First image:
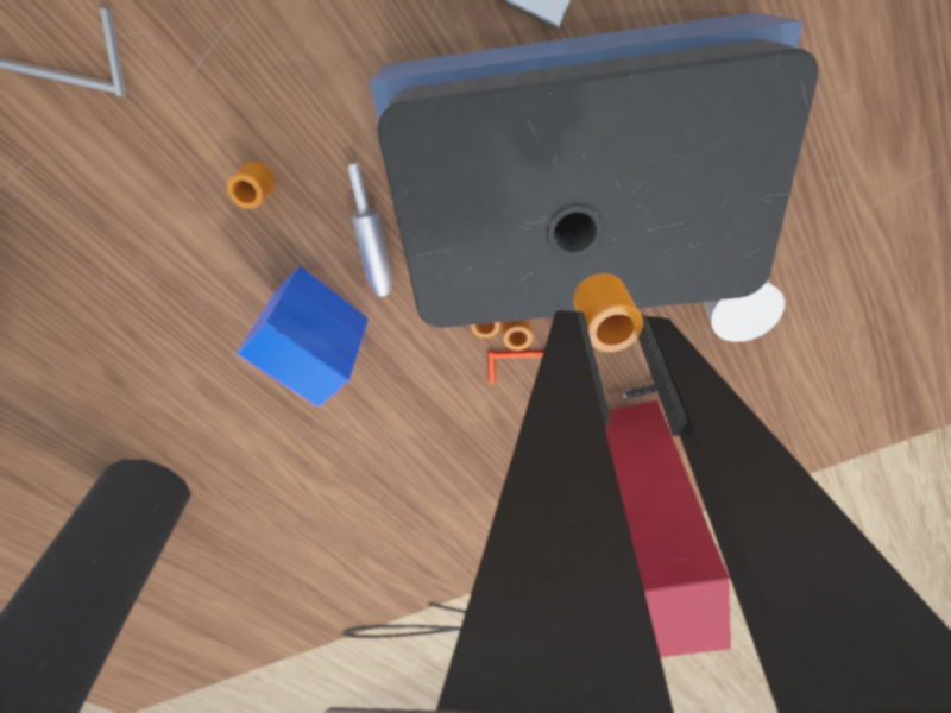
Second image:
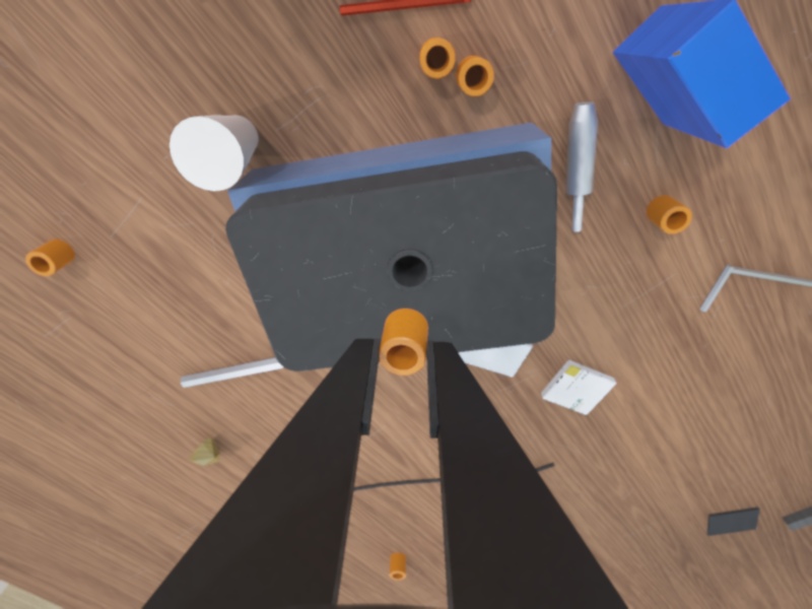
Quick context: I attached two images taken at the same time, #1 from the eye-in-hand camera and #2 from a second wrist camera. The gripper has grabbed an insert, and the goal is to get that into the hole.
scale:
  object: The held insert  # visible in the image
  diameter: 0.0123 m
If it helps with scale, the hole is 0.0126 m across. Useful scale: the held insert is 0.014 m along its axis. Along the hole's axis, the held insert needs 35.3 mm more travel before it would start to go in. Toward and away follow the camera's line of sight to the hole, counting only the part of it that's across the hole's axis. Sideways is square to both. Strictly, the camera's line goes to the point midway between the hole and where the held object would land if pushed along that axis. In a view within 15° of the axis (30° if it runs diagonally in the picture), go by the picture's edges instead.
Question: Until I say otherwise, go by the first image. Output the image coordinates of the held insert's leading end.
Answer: x=599, y=296

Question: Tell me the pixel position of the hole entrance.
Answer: x=575, y=232

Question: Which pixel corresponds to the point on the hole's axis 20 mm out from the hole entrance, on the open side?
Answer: x=586, y=264

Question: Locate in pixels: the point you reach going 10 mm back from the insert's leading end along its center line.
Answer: x=610, y=319

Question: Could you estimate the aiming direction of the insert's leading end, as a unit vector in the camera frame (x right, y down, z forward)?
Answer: [-0.06, -0.61, 0.79]

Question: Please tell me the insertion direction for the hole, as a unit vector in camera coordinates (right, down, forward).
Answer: [0.01, -0.60, 0.80]

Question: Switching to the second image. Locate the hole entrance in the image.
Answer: x=409, y=271

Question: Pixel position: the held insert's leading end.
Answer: x=406, y=326

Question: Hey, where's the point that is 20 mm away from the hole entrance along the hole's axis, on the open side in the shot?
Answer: x=409, y=300

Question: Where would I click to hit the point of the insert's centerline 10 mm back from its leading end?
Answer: x=403, y=348

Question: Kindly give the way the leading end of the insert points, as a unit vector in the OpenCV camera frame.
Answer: [0.08, -0.52, 0.85]

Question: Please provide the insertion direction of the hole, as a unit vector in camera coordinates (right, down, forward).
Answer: [0.02, -0.53, 0.85]

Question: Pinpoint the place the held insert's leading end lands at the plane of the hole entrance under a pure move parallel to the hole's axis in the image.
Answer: x=407, y=270

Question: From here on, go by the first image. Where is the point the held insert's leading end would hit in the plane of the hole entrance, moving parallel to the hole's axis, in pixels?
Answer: x=577, y=234

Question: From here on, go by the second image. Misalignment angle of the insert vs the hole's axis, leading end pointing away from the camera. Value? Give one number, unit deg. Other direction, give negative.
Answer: 0

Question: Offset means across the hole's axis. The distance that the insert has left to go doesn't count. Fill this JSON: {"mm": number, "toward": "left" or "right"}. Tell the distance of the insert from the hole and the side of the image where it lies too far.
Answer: {"mm": 0.7, "toward": "left"}

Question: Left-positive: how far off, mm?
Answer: 0.7 mm

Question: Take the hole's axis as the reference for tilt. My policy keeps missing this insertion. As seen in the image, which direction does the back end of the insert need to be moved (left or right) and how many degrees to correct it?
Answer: Right, 4 degrees

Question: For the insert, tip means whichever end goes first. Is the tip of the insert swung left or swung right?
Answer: It's swung right.
